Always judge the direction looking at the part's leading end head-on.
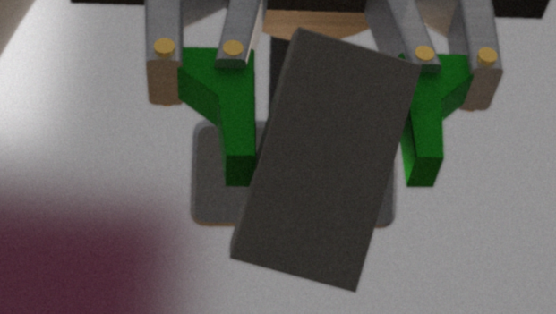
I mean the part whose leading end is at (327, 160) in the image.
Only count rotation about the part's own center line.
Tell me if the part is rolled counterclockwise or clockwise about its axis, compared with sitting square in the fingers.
Clockwise
